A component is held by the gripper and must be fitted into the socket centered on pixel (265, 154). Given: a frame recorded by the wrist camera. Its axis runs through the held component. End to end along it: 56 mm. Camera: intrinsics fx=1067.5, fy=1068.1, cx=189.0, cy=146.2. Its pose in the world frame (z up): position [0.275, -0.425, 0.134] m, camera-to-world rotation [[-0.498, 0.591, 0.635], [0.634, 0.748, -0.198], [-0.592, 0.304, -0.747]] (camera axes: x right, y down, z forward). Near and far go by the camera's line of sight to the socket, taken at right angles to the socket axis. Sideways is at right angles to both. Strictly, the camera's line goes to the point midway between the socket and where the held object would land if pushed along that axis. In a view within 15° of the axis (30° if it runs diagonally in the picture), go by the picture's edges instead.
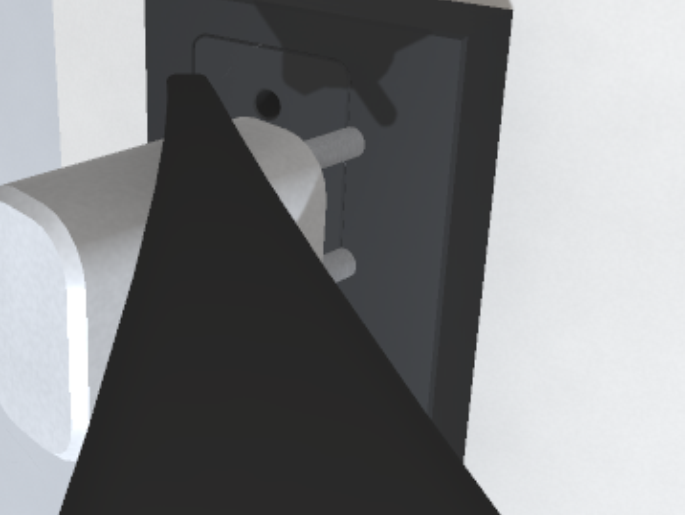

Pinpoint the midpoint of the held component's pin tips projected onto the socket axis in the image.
(182, 201)
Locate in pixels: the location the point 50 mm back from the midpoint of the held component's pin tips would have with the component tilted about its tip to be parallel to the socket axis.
(133, 358)
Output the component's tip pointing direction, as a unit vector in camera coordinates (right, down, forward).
[0.76, -0.22, 0.61]
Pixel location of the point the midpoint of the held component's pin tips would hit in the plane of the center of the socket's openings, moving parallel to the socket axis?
(425, 148)
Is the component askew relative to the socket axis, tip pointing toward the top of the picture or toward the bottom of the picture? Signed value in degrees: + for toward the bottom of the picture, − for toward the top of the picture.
10
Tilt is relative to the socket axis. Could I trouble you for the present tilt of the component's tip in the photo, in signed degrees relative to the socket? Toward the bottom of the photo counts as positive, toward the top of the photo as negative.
+10°
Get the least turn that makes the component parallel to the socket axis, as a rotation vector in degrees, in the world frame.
[-11, -7, 0]
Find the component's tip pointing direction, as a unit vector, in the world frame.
[-0.12, 0.19, -0.97]
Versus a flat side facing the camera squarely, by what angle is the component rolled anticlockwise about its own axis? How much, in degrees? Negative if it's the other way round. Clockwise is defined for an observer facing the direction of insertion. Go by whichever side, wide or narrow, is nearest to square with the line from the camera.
-34
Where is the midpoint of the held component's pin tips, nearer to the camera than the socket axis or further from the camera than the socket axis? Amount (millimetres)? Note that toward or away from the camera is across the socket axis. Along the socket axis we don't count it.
Nearer, 28.5 mm
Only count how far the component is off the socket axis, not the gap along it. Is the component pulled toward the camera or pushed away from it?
pulled
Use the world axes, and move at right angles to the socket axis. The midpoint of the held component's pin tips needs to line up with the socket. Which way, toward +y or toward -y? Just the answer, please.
-y
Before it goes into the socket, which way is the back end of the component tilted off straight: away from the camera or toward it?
The back end is tilted 9° away from the camera.
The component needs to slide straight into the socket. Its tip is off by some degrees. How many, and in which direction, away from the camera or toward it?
9 degrees, toward the camera.
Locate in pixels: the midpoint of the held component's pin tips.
(350, 202)
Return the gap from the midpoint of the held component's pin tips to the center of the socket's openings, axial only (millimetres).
25.4 mm
